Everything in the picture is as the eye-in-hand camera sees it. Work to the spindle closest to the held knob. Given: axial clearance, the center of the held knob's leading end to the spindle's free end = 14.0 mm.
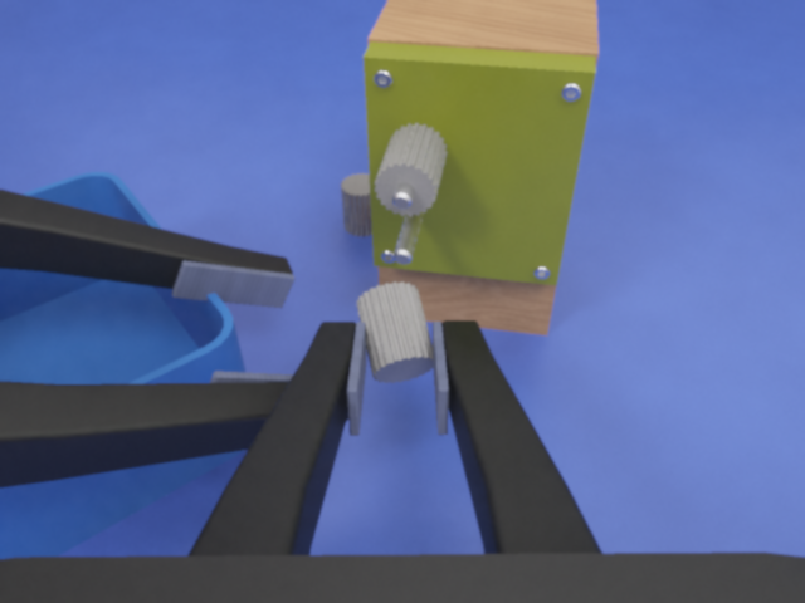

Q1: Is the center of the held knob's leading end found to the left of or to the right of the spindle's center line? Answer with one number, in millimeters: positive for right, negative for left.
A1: -1.0
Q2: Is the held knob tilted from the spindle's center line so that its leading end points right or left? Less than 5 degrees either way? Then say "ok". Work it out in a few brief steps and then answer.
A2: Leading end at [387, 297]
20 mm back along its center line: [403, 365]
If it were straight, that would be at [371, 351]
The difference has a component of 35.0 px right
At about 3.93 px/mm, that's 35.0 / 3.93 = 8.9 mm
Its rear end leans asin(8.9 / 20) = 26° that way, so its leading end points left
Answer: left
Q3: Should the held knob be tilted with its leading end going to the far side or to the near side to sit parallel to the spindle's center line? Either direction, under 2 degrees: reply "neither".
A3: far side
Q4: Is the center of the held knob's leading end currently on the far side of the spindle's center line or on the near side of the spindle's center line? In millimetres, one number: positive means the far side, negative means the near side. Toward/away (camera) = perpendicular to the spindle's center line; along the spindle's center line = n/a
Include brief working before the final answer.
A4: Leading end at [387, 297], spindle at [402, 258]
Gap along the axis ≈ 14.0 mm
Pushed straight on, it lands at [396, 264]
Its miss has a component of 7.3 px to the far side
Scale that way ≈ 2.66 px/mm
Offset = 7.3 / 2.66 = 2.7 mm
Answer: 2.7
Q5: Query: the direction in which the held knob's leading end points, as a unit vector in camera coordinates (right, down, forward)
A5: [-0.22, -0.88, 0.43]
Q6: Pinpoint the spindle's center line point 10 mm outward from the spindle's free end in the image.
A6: [395, 282]
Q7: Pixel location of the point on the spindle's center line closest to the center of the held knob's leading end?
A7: [393, 291]
